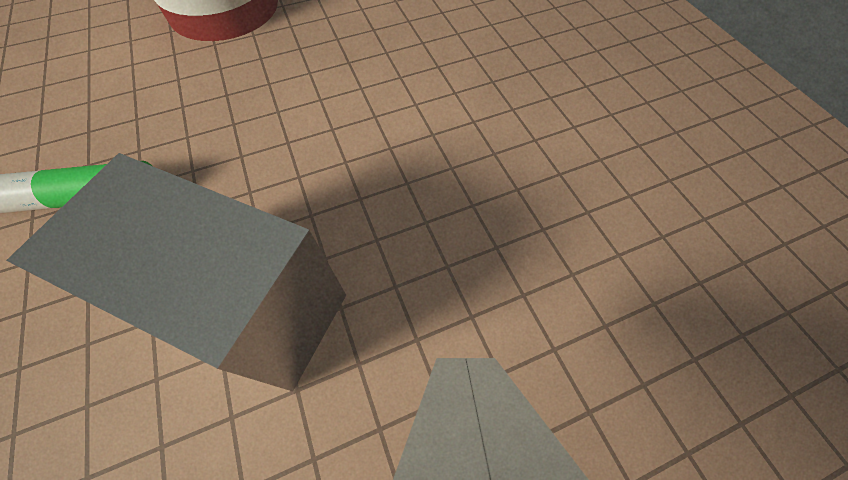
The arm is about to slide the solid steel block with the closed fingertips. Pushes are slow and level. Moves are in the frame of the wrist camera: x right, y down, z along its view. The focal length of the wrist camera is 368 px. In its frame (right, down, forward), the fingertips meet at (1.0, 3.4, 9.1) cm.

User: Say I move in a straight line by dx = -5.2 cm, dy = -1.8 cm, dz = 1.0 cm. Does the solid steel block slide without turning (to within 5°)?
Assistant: Yes.

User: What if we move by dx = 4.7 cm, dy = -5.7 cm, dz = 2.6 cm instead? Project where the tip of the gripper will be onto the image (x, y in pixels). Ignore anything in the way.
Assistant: (603, 165)

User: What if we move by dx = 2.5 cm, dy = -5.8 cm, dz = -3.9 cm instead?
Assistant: (669, 64)

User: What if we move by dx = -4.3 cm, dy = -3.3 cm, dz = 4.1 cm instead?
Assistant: (333, 241)

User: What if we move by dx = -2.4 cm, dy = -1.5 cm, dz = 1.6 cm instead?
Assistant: (373, 306)

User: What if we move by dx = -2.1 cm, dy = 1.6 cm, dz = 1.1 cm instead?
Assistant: (382, 419)
